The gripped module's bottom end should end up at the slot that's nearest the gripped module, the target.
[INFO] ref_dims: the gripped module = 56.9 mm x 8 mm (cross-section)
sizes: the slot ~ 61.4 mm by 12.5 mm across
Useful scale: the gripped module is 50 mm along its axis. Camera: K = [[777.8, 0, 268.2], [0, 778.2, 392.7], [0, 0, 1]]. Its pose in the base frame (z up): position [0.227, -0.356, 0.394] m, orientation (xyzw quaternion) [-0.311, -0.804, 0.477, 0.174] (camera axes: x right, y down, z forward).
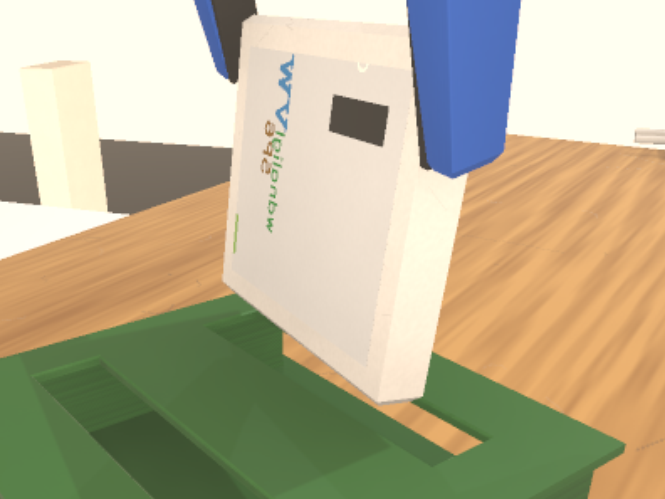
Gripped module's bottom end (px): (305, 337)
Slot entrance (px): (327, 373)
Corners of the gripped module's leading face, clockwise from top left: (230, 289), (254, 288), (407, 402), (378, 405)
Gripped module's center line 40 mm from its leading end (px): (337, 92)
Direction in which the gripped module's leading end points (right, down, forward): [-0.10, 0.90, 0.42]
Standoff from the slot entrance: 5 mm
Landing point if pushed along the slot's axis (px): (305, 365)
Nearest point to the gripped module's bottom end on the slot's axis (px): (328, 344)
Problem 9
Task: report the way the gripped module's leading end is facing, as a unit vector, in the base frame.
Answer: [0.14, -0.02, -0.99]
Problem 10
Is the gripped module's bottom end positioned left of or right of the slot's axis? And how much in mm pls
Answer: Left, 4 mm
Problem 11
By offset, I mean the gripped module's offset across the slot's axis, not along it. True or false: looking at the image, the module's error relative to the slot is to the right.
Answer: False
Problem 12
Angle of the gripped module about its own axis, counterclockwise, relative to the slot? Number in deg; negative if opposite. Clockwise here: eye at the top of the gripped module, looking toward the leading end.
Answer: -10.0
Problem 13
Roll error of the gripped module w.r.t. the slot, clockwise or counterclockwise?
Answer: Clockwise
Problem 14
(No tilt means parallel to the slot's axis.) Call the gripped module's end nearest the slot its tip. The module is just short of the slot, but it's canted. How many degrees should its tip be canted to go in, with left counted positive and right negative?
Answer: -6.4°
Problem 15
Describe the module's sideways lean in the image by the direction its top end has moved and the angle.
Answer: Right, 6.4°
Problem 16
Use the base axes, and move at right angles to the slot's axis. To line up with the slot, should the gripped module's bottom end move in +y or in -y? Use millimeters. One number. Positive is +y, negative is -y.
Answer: 5
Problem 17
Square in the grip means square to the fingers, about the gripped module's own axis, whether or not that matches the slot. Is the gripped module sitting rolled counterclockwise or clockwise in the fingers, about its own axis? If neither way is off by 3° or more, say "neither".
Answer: neither
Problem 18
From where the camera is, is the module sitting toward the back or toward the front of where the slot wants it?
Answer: back
